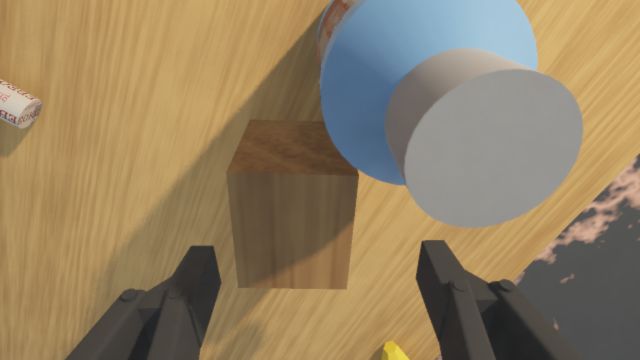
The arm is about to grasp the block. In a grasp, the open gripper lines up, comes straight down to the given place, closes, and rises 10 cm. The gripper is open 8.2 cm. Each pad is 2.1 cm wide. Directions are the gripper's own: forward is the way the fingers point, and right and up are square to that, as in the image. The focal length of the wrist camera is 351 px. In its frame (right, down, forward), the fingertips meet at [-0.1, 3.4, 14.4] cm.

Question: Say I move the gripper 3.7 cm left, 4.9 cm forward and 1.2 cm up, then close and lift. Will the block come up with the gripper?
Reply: No
